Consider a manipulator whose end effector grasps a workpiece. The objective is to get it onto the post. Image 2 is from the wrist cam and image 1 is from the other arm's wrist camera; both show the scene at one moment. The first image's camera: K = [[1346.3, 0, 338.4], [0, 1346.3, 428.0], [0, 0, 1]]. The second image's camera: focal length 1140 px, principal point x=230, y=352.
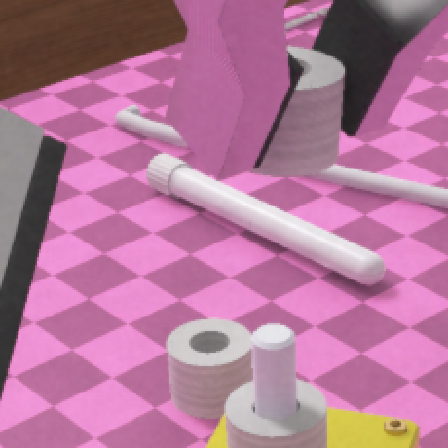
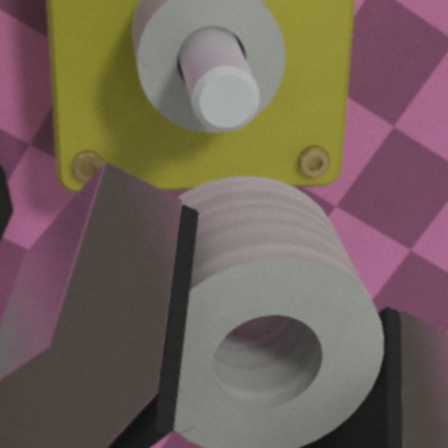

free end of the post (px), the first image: x=273, y=333
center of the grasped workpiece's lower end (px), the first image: x=279, y=153
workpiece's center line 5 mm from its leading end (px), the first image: x=280, y=128
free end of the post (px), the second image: x=226, y=101
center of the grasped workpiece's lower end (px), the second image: x=235, y=272
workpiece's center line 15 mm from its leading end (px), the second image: x=263, y=350
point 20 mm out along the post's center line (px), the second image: x=245, y=154
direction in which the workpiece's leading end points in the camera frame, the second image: [-0.17, -0.56, 0.81]
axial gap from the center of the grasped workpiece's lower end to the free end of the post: 44.2 mm
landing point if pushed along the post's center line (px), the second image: x=195, y=129
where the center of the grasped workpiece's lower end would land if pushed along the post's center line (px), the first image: x=285, y=346
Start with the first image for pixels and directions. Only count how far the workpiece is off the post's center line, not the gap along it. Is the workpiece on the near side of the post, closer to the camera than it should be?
Yes
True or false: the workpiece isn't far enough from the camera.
True
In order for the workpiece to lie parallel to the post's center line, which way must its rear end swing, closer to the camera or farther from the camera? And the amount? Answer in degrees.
closer, 2°
